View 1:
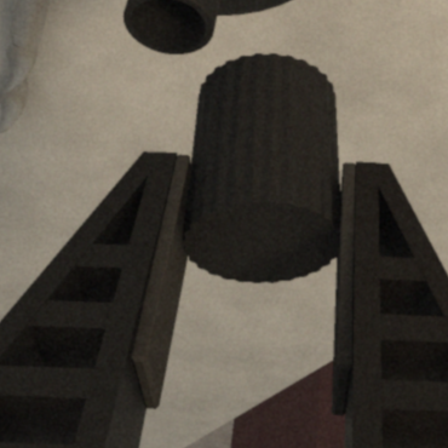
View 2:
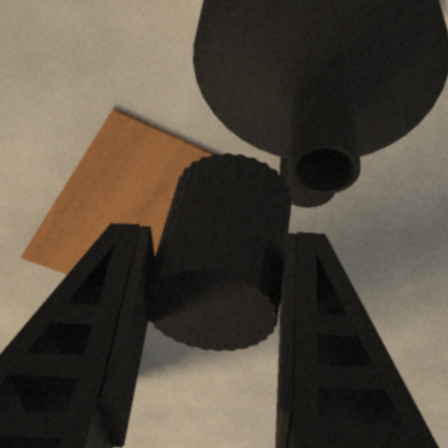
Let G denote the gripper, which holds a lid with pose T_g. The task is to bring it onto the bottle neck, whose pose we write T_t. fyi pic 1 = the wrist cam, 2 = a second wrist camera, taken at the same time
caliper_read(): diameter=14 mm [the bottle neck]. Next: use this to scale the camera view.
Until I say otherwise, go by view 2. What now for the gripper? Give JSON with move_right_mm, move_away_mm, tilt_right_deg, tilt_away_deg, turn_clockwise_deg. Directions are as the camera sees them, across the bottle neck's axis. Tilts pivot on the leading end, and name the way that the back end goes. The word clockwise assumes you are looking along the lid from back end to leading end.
{"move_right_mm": 16.2, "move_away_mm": 3.9, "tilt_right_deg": 4, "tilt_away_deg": 0, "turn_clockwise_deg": 0}
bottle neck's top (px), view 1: x=168, y=25
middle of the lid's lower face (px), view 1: x=267, y=99
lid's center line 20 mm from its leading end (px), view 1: x=264, y=217
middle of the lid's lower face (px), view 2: x=234, y=195
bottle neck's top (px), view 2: x=324, y=170
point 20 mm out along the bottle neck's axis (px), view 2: x=326, y=253
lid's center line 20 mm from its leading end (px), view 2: x=214, y=290
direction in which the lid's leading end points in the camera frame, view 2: [0.08, -0.63, 0.77]
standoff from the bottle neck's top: 11 mm
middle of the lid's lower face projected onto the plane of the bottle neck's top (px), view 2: x=239, y=152
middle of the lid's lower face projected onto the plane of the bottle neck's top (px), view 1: x=274, y=46
